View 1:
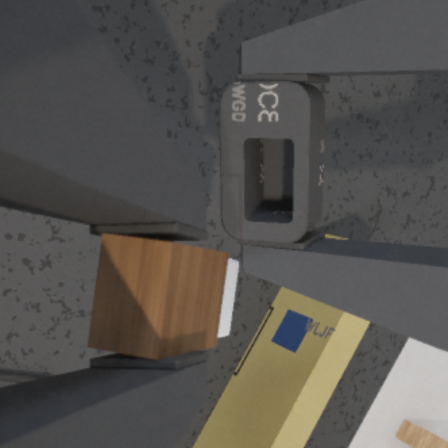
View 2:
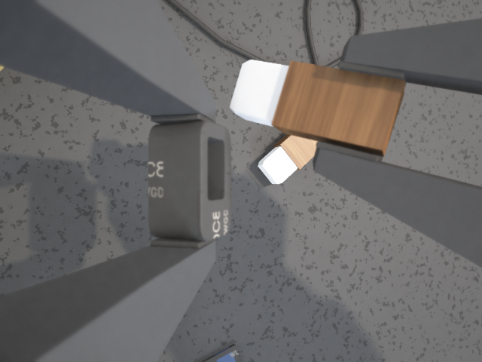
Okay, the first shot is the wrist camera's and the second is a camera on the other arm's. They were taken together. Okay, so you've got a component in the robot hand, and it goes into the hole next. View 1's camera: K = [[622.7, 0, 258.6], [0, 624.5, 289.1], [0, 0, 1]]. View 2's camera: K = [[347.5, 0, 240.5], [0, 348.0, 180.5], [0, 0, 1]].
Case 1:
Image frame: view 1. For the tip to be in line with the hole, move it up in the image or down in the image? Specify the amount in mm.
up, 31.1 mm

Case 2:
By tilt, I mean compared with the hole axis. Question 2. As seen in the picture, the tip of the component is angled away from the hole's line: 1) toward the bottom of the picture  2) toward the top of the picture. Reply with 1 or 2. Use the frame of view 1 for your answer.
1

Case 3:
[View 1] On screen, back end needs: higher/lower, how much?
Lower, 17°

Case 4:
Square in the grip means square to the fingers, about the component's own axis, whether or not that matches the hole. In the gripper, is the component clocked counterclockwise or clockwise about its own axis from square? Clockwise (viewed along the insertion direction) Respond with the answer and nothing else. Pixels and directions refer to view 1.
clockwise

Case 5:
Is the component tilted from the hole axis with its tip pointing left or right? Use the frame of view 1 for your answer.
left

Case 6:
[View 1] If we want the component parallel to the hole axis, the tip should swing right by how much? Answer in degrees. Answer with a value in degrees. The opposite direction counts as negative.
+3

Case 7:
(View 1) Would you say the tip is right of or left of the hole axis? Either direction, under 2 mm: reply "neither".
left

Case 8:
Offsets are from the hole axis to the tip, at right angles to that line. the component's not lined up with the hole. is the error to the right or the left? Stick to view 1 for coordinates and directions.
to the left

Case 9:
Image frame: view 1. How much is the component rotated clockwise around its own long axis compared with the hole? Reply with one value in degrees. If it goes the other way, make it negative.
+4
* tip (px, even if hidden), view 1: (215, 295)
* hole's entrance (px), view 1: (268, 181)
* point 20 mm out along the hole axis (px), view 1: (245, 191)
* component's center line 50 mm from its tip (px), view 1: (143, 295)
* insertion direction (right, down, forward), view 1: [0.28, -0.27, 0.92]
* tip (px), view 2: (241, 89)
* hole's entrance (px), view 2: (216, 169)
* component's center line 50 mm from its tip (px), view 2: (373, 116)
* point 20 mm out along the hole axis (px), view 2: (270, 168)
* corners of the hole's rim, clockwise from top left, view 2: (207, 136), (224, 140), (224, 199), (207, 201)
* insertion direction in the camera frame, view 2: [-0.93, 0.00, 0.38]
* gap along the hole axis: 4.1 mm
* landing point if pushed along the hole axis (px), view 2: (231, 90)
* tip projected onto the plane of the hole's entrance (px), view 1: (221, 291)

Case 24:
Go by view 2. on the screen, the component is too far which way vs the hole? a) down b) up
b
